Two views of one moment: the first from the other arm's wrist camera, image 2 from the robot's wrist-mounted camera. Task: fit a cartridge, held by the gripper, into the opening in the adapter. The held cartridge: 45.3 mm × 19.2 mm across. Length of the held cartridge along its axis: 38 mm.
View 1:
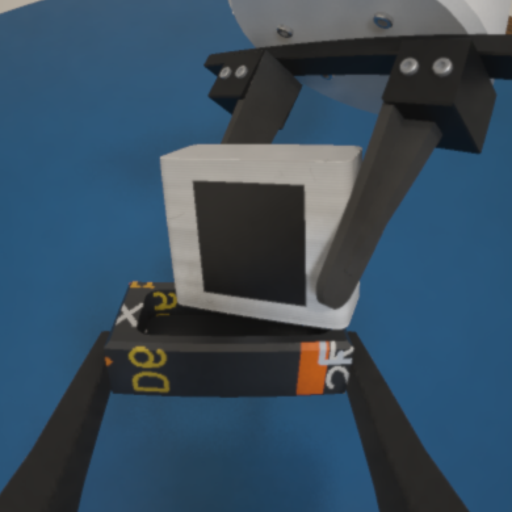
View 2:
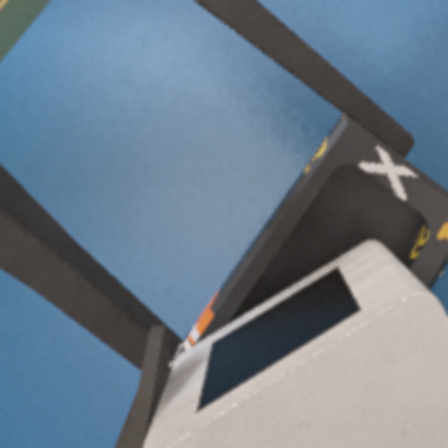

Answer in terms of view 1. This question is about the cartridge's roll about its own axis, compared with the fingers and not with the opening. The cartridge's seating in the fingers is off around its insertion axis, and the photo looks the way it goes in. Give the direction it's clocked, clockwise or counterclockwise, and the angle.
counterclockwise, 28.5°
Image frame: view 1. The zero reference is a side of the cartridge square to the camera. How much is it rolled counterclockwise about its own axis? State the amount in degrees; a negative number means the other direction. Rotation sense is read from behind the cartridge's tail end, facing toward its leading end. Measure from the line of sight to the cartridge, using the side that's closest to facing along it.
-21.3
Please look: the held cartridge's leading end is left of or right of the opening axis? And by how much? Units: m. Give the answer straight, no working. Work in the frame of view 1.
0.0086 m right
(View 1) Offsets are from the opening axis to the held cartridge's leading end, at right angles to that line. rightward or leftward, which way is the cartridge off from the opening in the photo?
rightward
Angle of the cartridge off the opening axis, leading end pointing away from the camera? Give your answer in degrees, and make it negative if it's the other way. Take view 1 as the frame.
-2.5
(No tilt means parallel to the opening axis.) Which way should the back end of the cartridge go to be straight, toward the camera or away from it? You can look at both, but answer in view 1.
Toward the camera, by 2.5°.
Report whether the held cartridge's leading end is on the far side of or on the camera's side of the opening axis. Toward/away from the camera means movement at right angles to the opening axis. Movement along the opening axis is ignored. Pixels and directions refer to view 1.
Far side
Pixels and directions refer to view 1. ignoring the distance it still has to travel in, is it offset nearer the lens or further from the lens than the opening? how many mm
further from the lens, 2.4 mm
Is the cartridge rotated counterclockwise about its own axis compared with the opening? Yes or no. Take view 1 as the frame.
No
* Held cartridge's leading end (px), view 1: (267, 299)
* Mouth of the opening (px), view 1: (233, 311)
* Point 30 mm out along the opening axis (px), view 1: (234, 200)
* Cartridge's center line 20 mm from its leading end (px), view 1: (264, 226)
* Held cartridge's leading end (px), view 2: (300, 346)
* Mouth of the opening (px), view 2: (319, 294)
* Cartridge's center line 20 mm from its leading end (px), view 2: (308, 391)
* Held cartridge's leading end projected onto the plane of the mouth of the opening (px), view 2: (300, 341)
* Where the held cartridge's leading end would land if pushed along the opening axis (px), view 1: (267, 307)
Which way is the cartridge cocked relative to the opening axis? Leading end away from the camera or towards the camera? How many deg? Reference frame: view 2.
1.8 degrees away
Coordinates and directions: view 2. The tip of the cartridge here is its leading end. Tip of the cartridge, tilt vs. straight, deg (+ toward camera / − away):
-1.8°
